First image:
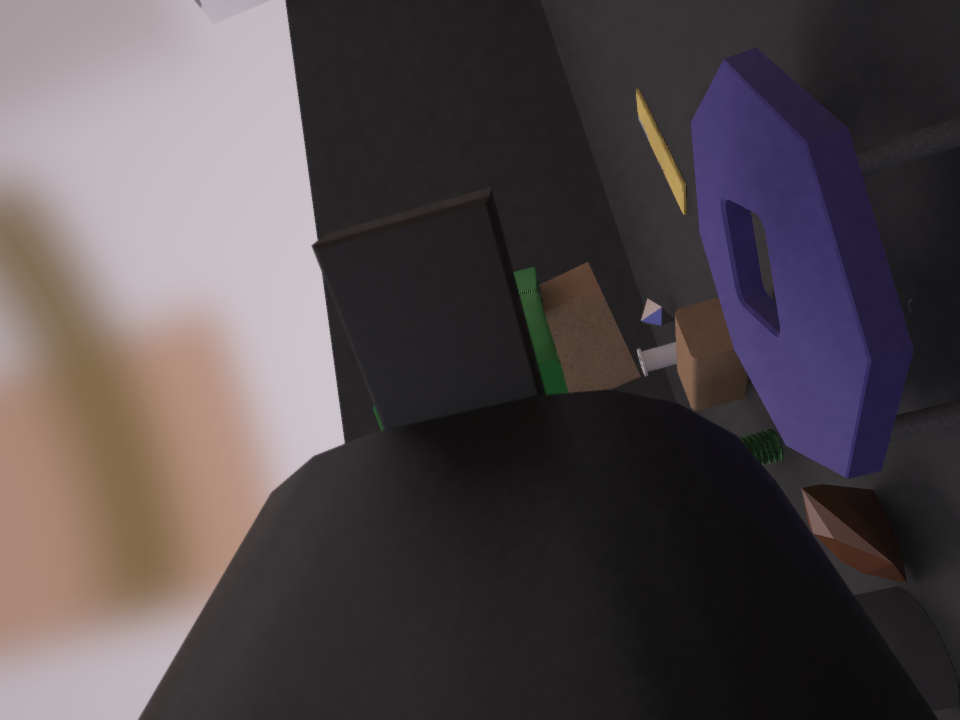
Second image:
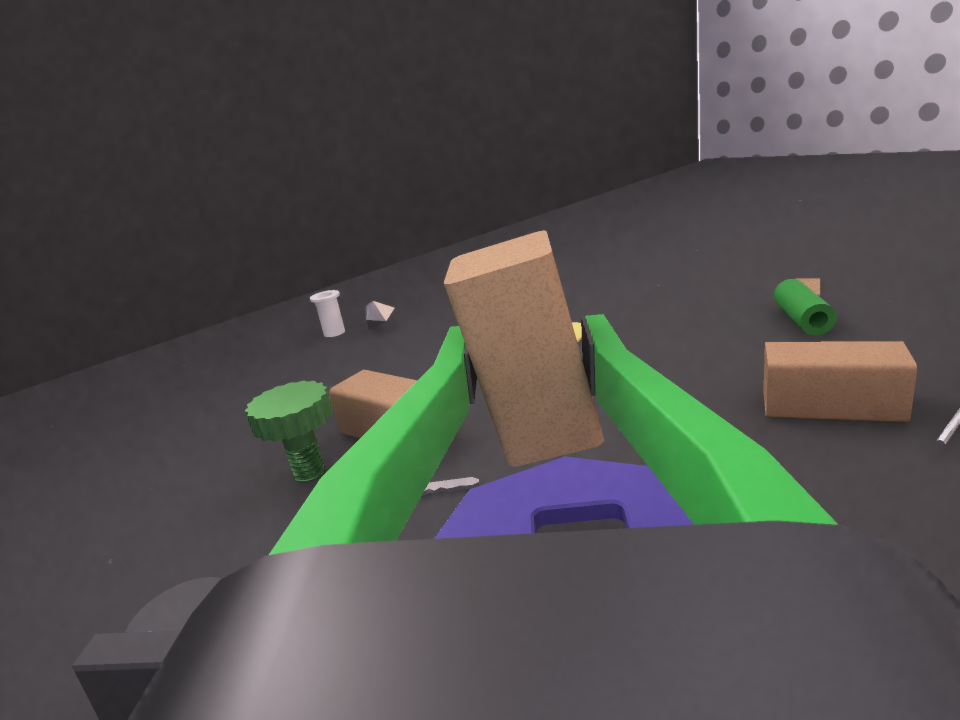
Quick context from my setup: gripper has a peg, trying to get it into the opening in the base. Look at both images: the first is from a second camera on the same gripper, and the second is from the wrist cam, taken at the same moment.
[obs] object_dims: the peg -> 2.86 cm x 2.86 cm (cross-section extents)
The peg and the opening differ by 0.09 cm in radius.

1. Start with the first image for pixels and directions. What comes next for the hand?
Tilt the peg's tail end 8° up in the image and 3° towards the camera, pivoting on its leading end. Move the peg 3 mm up in the image and 6 mm towards the camera. Then slide it straight in.

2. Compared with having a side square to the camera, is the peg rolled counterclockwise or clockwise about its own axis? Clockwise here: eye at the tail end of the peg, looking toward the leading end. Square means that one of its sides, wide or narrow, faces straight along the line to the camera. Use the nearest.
Clockwise
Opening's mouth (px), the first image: [748, 264]
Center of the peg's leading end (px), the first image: [613, 317]
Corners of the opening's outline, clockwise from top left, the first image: [719, 198], [761, 220], [780, 338], [738, 299]
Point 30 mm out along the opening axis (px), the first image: [633, 298]
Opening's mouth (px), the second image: [582, 533]
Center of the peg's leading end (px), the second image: [552, 431]
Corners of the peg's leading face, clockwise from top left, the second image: [507, 419], [592, 397], [605, 444], [507, 468]
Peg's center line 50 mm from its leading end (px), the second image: [504, 278]
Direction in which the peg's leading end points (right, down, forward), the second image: [0.31, 0.88, 0.37]
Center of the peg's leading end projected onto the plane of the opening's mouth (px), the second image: [564, 526]
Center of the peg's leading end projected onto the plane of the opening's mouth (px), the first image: [745, 278]
